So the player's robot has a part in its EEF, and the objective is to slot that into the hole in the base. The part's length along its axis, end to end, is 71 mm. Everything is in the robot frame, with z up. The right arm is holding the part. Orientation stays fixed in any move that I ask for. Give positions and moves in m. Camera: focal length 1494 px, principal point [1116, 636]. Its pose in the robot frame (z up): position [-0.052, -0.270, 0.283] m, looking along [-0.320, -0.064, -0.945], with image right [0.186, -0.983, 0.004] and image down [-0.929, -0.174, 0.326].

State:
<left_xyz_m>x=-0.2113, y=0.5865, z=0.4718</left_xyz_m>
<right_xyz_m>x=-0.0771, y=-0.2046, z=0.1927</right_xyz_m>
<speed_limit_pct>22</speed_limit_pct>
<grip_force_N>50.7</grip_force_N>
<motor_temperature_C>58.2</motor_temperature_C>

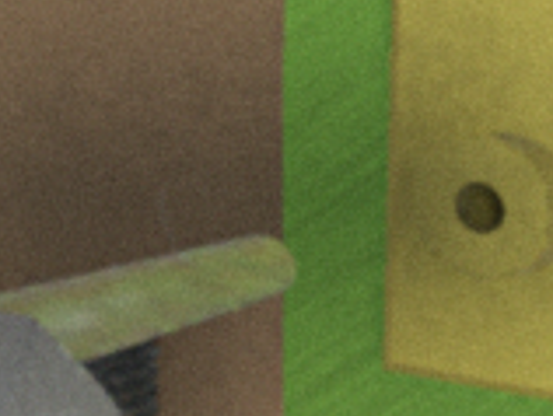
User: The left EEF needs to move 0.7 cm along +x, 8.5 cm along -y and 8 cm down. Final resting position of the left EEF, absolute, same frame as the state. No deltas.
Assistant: x=-0.2043, y=0.5015, z=0.3918
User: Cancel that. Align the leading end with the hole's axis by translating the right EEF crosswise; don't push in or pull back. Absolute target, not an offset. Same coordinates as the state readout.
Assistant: x=-0.0739, y=-0.2066, z=0.1927
